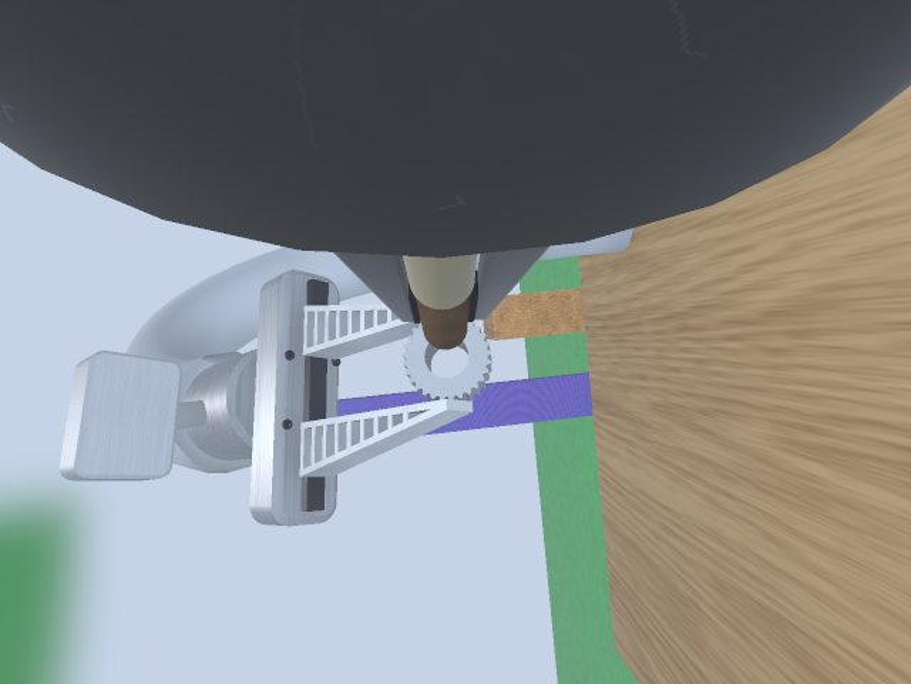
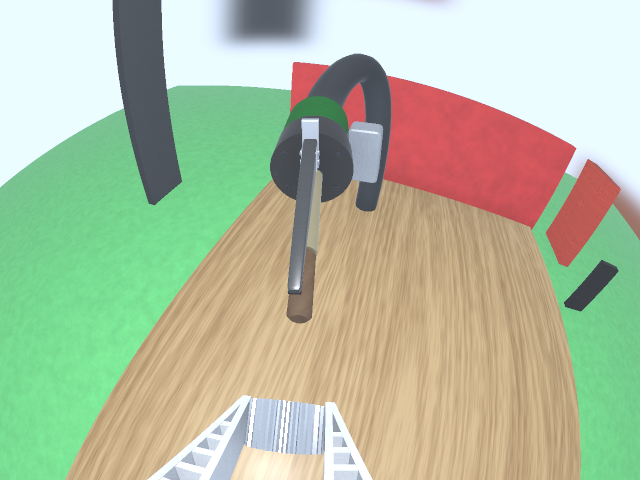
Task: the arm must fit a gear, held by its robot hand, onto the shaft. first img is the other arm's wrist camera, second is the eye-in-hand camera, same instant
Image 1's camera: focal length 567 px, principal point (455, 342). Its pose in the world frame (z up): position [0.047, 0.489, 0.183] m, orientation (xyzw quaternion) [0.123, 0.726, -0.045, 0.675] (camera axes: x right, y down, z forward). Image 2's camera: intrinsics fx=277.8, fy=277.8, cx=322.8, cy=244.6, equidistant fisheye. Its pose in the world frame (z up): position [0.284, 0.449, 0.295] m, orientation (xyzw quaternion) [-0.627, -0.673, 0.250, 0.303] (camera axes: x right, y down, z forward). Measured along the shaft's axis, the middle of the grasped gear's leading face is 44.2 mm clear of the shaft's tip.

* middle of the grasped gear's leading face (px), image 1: (446, 356)
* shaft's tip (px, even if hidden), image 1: (445, 329)
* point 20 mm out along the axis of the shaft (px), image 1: (446, 345)
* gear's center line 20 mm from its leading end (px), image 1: (450, 364)
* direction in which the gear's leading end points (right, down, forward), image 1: [-0.07, -0.21, -0.98]
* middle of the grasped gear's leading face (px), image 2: (288, 404)
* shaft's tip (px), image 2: (298, 319)
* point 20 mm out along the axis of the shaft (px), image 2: (295, 355)
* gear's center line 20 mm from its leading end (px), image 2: (283, 447)
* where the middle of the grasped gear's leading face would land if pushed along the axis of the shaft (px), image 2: (295, 319)
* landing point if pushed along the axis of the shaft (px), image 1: (444, 325)
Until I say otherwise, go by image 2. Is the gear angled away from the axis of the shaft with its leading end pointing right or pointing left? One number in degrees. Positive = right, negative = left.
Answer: 1
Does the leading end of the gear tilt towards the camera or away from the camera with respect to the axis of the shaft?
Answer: towards
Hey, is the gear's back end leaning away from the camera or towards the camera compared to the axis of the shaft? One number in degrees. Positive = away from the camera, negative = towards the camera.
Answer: 4
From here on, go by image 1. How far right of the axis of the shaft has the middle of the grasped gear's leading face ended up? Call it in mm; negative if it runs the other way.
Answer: 0
